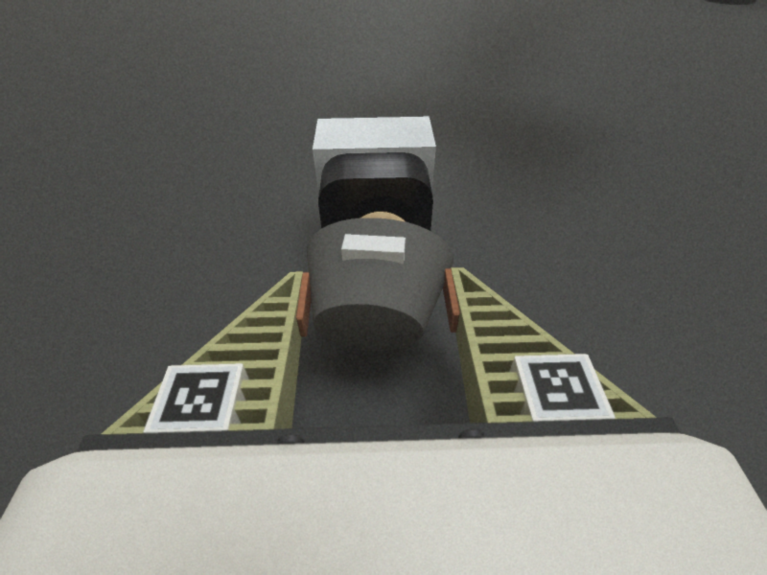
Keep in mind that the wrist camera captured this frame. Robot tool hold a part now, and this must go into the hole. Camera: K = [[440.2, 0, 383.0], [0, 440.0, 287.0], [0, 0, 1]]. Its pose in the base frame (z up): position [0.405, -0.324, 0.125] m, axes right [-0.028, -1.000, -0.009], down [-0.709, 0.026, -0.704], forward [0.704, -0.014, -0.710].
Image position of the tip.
[382, 236]

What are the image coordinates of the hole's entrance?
[381, 224]

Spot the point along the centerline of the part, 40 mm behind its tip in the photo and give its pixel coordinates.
[368, 327]

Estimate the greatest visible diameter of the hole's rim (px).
67 px

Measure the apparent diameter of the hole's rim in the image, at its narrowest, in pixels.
54 px

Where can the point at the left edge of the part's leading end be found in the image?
[353, 235]

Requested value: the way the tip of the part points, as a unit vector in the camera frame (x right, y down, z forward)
[0.10, -0.71, 0.70]

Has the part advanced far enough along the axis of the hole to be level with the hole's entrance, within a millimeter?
no

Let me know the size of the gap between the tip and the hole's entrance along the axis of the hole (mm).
12.1 mm

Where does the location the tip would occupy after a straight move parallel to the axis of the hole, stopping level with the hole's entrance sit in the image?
[381, 215]

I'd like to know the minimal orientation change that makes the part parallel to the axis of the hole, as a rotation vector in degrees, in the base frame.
[0, 0, 7]

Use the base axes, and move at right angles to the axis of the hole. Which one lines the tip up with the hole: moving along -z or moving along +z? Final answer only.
-z

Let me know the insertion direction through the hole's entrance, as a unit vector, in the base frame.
[1.00, 0.00, 0.00]

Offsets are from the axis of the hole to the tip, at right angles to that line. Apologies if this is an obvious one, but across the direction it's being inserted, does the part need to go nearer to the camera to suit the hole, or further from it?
further

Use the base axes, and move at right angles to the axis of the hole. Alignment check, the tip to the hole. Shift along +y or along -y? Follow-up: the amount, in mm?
-y, 0.1 mm

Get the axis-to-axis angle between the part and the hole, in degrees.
7°
